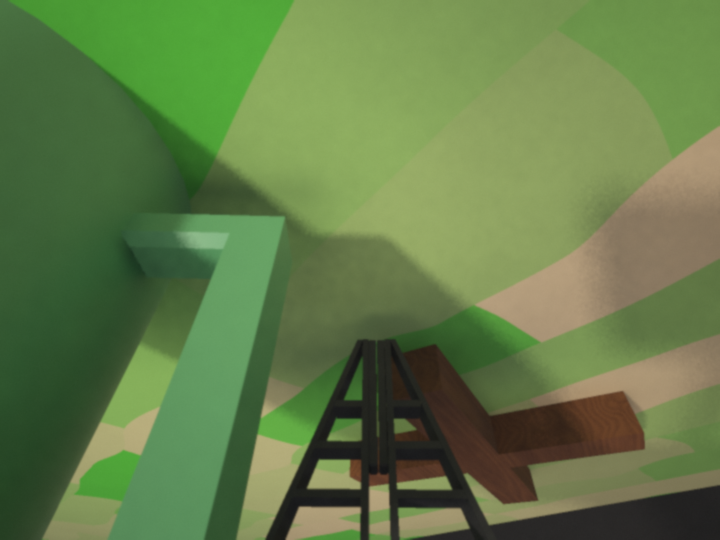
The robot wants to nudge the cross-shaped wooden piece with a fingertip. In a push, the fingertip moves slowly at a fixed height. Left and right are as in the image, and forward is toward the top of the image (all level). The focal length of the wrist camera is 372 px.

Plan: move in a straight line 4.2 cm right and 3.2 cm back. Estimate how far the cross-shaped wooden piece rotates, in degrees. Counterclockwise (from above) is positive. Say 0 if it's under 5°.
-10

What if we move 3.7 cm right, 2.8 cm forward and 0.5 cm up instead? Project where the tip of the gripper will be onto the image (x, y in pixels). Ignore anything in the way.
(536, 302)

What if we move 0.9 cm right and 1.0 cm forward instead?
(411, 326)
